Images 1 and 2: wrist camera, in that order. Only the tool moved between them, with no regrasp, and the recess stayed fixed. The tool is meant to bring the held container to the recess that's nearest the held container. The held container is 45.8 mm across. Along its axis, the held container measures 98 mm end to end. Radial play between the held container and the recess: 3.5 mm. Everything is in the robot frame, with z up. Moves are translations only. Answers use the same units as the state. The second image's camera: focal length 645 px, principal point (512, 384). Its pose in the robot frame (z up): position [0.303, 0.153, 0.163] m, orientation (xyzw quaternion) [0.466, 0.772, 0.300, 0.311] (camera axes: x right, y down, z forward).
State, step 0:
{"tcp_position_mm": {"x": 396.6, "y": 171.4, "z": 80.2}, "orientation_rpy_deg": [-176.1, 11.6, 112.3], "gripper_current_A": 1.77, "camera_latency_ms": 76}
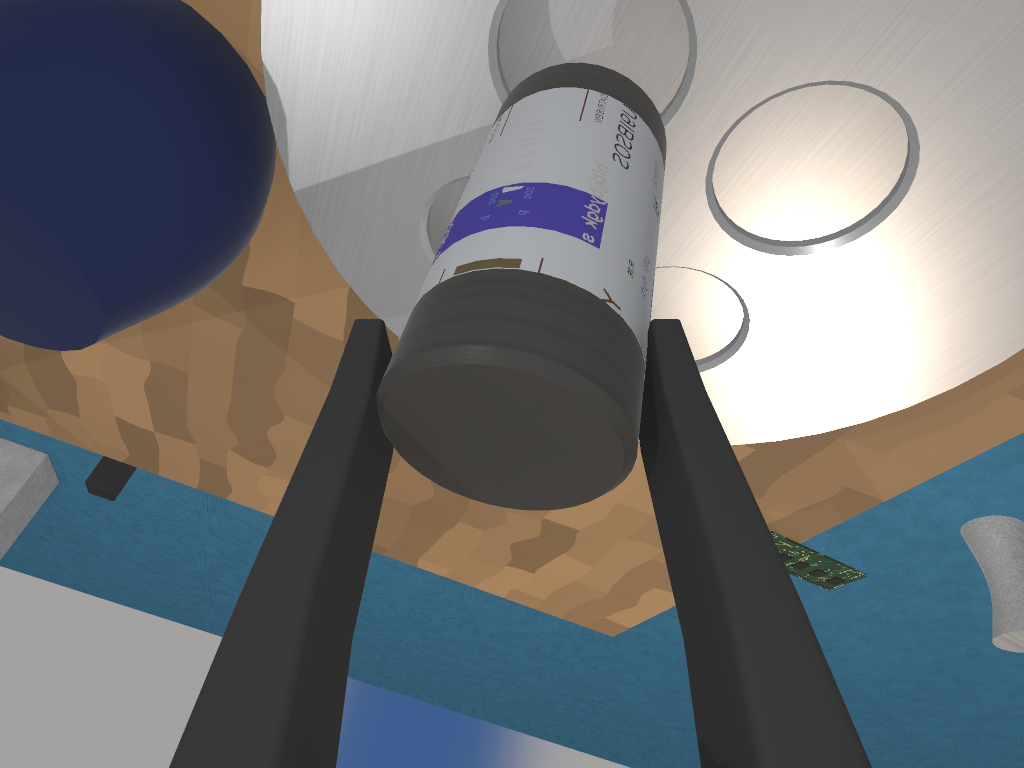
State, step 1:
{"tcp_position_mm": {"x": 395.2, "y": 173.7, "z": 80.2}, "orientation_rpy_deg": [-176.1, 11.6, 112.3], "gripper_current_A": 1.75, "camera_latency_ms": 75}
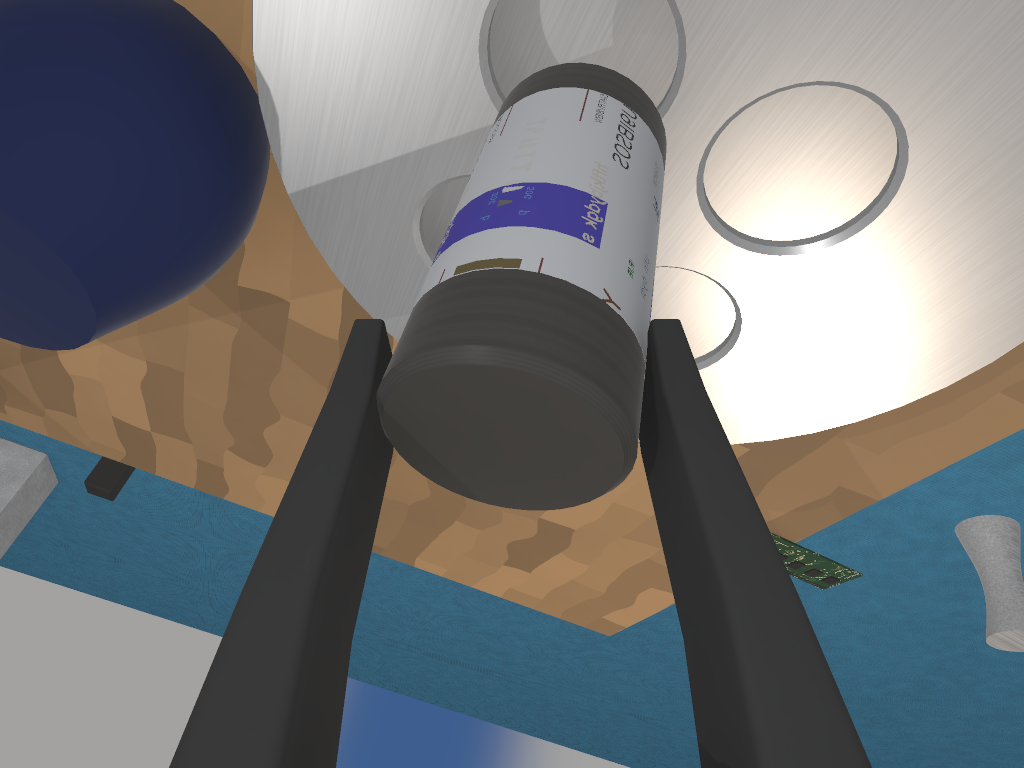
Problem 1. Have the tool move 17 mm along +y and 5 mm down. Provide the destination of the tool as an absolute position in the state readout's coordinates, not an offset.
{"x": 395.2, "y": 190.7, "z": 75.2}
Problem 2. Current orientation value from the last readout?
[-176.1, 11.6, 112.3]
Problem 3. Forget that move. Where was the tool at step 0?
{"x": 396.6, "y": 171.4, "z": 80.2}
